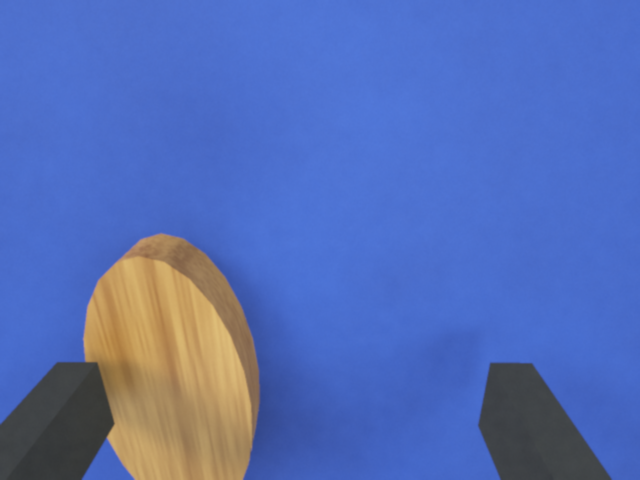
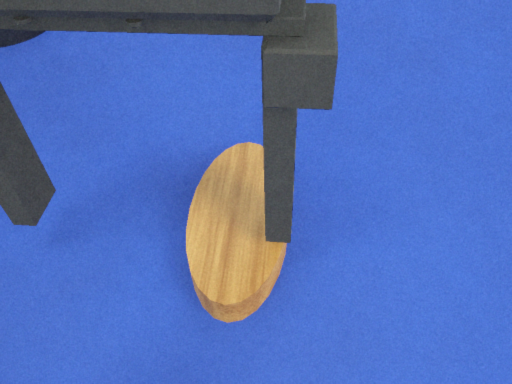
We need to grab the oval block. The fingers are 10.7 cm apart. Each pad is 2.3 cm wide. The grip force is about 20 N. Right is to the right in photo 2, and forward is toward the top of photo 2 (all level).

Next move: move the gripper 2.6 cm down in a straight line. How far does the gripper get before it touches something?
About 0.6 cm
